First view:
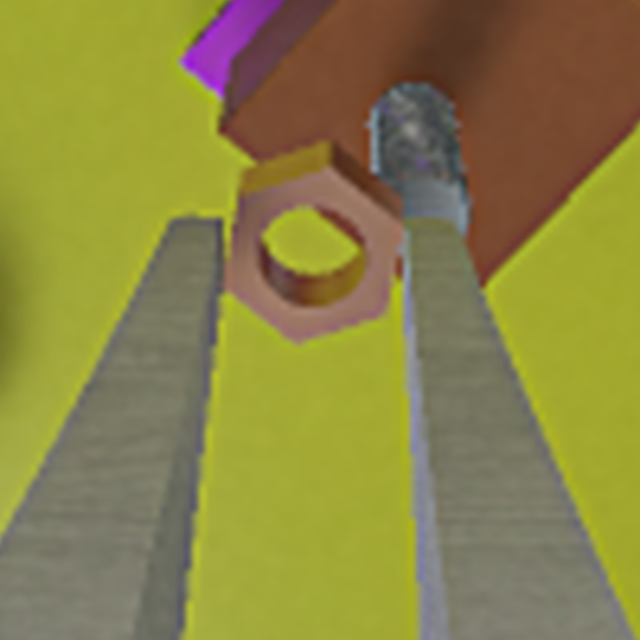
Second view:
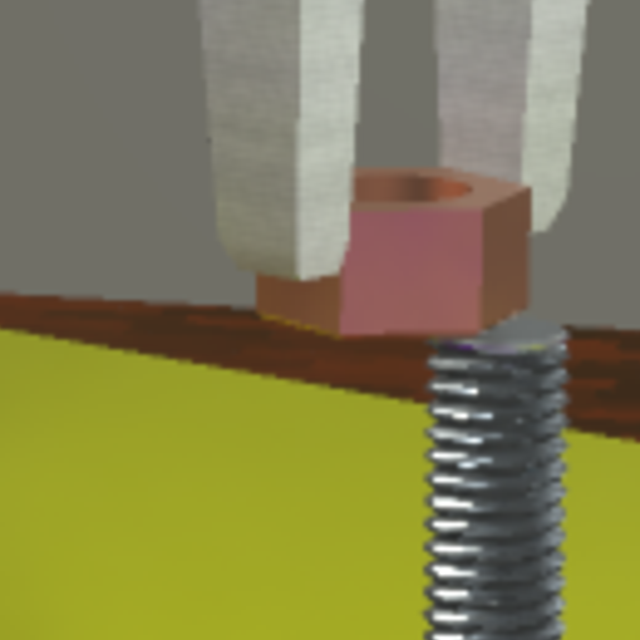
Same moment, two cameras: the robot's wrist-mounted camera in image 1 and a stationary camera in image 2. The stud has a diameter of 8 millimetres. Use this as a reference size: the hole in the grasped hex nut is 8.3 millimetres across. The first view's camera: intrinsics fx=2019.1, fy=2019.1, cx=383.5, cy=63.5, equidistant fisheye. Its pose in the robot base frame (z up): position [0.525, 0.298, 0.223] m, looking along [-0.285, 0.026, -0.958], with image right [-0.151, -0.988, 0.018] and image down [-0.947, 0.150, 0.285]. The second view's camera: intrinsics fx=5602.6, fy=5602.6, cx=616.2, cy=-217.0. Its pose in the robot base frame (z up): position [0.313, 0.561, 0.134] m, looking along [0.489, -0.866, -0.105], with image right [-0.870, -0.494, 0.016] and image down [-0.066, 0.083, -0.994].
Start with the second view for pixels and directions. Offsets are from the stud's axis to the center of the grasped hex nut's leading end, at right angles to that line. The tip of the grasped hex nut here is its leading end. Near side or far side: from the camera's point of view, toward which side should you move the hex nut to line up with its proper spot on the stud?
Far side
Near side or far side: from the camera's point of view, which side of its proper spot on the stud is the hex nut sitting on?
Near side
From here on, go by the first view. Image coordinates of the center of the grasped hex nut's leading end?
(313, 225)
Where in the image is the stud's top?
(422, 218)
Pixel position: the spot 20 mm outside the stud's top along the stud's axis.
(432, 319)
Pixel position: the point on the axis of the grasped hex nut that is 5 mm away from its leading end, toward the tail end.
(313, 248)
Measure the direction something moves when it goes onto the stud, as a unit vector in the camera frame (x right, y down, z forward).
[-0.02, -0.29, 0.96]
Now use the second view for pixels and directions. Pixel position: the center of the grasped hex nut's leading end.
(392, 314)
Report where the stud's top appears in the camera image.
(498, 328)
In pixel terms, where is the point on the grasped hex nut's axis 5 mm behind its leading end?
(393, 221)
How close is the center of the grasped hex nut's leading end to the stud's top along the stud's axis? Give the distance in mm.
2 mm
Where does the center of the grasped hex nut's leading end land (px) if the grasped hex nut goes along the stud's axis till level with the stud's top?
(392, 352)
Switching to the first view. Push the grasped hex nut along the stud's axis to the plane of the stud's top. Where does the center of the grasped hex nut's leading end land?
(314, 216)
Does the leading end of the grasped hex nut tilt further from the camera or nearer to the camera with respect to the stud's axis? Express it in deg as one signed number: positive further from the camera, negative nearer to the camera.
0.0
